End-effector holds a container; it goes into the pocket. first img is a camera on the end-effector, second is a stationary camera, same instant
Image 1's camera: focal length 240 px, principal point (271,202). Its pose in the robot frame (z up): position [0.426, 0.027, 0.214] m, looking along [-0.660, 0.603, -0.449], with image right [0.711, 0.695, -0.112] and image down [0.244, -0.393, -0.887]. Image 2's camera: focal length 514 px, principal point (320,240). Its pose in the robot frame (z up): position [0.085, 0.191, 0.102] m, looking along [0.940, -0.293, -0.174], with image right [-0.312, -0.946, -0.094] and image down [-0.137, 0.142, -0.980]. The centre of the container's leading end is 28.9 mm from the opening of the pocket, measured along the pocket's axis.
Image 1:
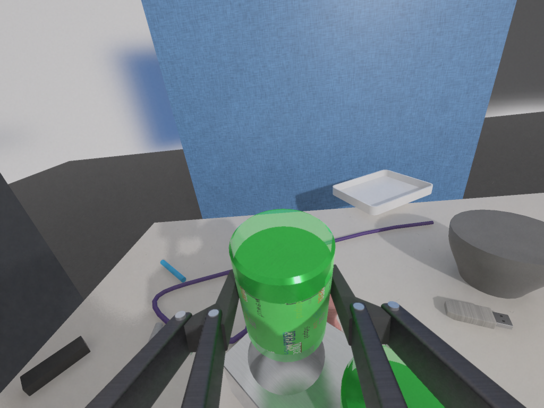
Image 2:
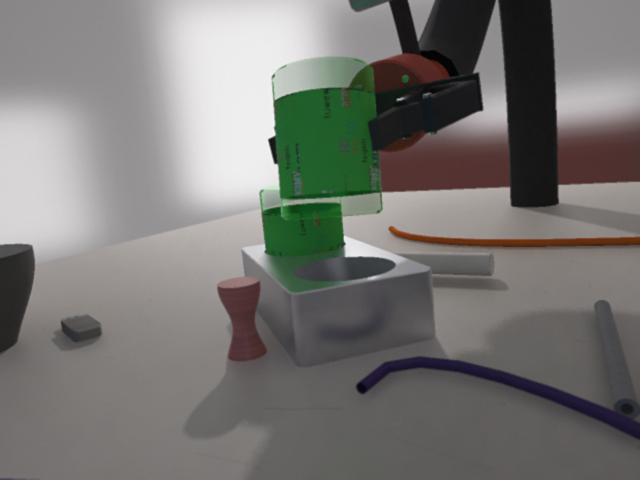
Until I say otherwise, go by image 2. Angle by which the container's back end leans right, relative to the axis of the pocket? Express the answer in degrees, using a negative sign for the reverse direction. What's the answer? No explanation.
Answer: 1

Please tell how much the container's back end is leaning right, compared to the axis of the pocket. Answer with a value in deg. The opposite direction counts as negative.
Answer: 1

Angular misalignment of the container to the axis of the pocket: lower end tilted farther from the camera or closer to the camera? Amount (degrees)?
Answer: Closer, 8°

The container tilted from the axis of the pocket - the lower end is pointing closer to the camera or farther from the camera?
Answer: Closer

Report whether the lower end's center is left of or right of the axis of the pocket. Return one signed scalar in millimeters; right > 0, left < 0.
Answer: -4.0

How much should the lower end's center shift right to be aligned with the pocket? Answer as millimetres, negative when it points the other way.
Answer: 4.0
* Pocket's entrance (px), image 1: (285,350)
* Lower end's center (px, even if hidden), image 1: (285,319)
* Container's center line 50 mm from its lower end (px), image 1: (283,272)
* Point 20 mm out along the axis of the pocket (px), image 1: (283,333)
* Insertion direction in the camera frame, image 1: [0.11, 0.89, 0.45]
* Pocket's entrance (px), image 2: (344,267)
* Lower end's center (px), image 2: (332,216)
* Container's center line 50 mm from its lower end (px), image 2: (325,123)
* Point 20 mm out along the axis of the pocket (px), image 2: (341,231)
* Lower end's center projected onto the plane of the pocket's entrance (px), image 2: (337,269)
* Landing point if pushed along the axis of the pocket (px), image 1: (289,345)

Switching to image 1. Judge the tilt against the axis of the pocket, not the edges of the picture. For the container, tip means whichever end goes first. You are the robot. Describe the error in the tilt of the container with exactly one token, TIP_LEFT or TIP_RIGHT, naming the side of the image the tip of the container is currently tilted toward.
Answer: TIP_LEFT
